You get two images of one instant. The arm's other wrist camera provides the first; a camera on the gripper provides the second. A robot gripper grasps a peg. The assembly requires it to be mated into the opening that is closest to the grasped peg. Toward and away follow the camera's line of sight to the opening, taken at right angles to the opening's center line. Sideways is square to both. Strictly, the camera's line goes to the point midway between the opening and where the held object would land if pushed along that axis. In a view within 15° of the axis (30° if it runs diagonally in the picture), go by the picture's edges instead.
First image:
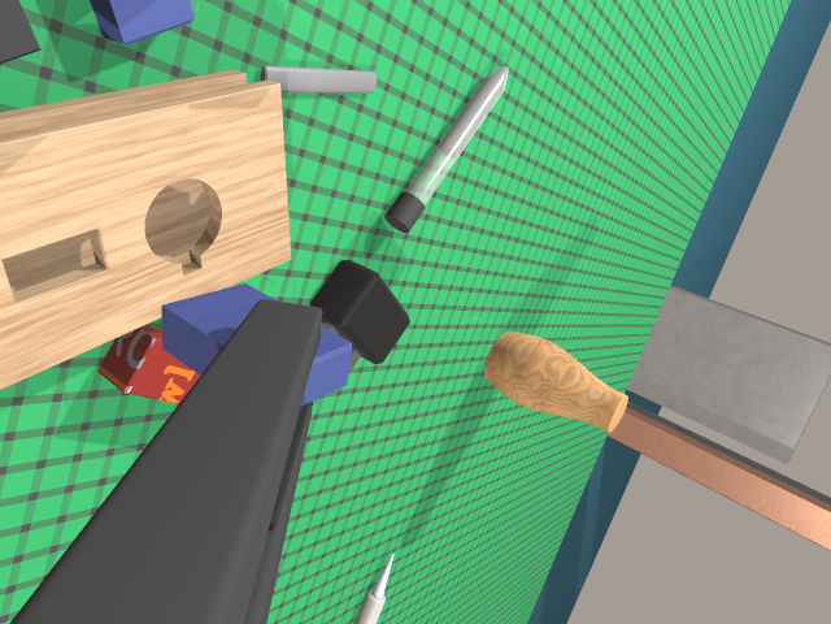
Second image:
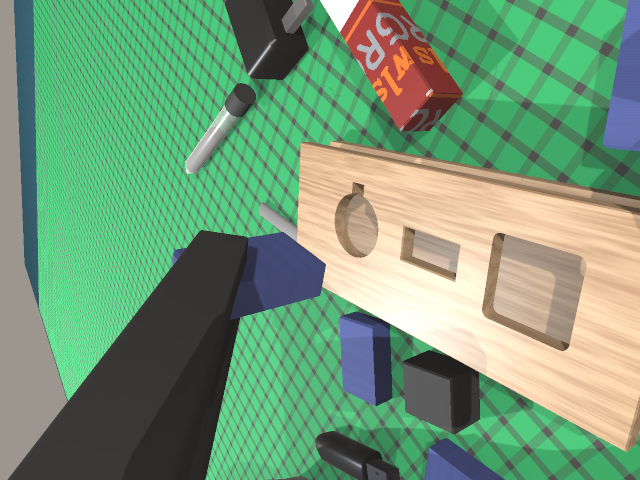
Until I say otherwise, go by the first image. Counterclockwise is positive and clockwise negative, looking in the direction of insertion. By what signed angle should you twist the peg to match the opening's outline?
+10°
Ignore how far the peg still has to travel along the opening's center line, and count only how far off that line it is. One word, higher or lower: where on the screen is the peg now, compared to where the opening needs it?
higher
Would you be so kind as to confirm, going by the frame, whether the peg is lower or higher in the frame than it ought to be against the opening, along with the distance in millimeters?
Higher, 8.7 mm
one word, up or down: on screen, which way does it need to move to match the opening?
down
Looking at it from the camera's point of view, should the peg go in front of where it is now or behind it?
front
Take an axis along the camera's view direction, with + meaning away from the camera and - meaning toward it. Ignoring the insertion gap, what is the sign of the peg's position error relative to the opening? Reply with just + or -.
+
